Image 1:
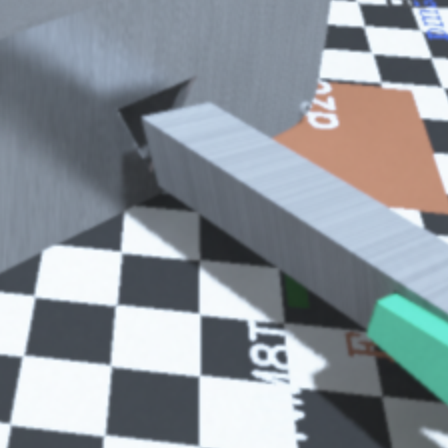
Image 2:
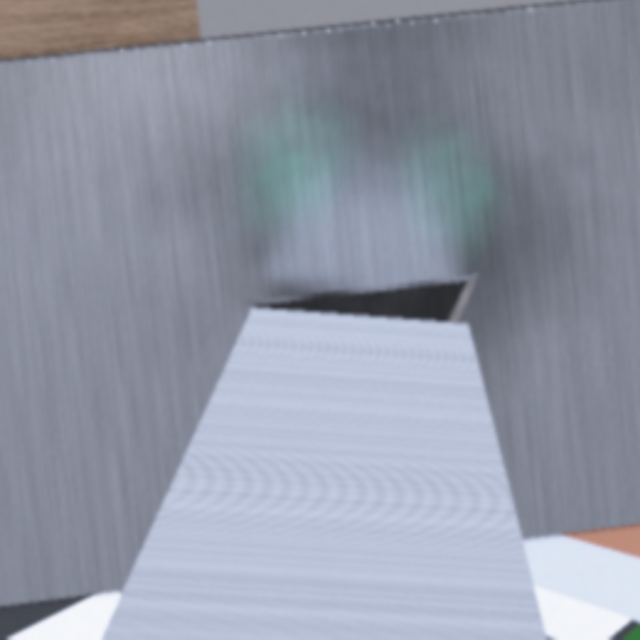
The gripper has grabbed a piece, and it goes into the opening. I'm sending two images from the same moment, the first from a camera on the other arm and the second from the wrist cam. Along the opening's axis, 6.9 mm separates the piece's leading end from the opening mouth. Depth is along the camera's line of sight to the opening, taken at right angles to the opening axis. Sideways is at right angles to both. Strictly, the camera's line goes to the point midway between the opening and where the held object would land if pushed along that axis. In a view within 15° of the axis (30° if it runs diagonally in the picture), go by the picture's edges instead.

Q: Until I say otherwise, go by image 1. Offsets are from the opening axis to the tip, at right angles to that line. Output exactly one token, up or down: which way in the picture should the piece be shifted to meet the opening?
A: up
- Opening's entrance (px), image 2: [368, 355]
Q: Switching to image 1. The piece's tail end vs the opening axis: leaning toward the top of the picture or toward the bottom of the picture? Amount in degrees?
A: 0°
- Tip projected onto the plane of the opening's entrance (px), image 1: [151, 122]
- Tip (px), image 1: [170, 135]
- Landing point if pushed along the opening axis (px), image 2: [356, 359]
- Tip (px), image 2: [355, 377]
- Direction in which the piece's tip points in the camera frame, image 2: [-0.06, -0.03, 1.00]
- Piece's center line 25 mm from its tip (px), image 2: [347, 462]
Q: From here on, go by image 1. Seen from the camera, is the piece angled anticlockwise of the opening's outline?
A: No
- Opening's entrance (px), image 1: [155, 119]
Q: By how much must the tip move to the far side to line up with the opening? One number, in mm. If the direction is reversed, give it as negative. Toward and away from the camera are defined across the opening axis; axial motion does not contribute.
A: 0.8
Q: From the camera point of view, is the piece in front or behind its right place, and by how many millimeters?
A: In front, 0.8 mm
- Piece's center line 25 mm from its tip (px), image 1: [245, 183]
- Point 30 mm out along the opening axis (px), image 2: [363, 449]
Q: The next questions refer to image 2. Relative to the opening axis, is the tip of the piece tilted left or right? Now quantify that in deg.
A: 0°
